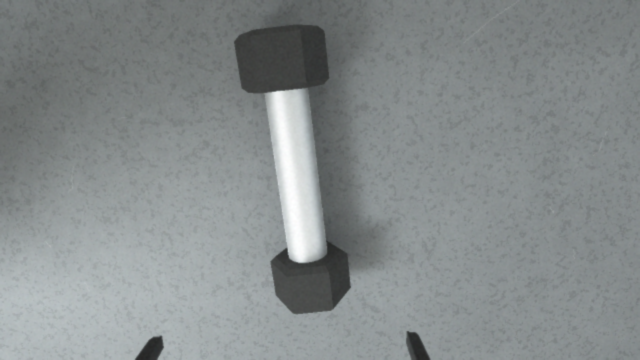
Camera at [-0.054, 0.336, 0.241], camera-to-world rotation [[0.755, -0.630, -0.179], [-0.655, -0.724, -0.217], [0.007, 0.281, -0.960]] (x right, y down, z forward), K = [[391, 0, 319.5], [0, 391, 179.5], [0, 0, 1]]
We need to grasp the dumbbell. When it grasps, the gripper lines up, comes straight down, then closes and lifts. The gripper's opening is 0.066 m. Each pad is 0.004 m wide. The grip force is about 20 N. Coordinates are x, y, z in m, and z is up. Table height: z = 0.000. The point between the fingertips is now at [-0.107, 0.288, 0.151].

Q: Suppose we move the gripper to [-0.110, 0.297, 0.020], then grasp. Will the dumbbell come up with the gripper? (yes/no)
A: yes

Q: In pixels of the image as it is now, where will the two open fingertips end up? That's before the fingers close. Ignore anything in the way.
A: [233, 184] and [345, 182]

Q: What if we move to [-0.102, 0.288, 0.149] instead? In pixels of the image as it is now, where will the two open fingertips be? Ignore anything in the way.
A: [180, 323] and [420, 319]

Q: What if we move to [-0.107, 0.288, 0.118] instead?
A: [198, 277] and [385, 274]

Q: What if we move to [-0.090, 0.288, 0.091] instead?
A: [247, 218] and [408, 215]

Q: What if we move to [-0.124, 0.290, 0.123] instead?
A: [156, 310] and [346, 307]

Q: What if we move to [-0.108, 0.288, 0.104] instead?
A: [209, 258] and [379, 255]
